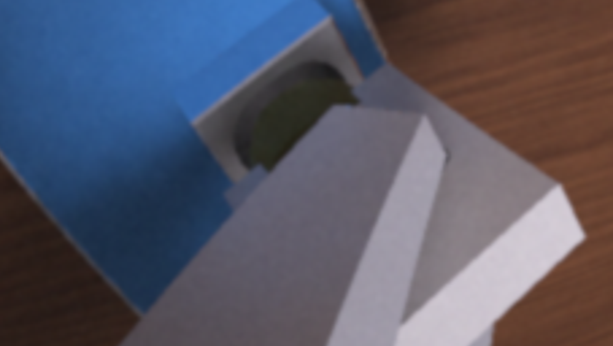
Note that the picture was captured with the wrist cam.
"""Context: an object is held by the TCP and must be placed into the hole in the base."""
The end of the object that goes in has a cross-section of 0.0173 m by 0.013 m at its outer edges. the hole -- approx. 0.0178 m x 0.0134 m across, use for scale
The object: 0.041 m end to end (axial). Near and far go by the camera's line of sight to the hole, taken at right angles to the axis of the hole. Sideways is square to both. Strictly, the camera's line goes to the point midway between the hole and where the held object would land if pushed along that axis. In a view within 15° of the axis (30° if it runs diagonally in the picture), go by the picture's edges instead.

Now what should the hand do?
It's lined up and straight, so slide it straight in.
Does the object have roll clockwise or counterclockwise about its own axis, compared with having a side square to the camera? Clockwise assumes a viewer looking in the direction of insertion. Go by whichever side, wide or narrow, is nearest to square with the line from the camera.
clockwise
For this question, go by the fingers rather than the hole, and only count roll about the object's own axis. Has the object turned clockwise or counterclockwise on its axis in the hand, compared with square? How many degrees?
0°
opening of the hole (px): x=293, y=120
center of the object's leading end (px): x=294, y=121
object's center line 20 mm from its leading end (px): x=368, y=201
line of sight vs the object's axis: 37°
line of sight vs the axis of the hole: 37°
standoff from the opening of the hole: 0.4 mm
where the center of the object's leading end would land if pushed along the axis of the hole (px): x=293, y=120
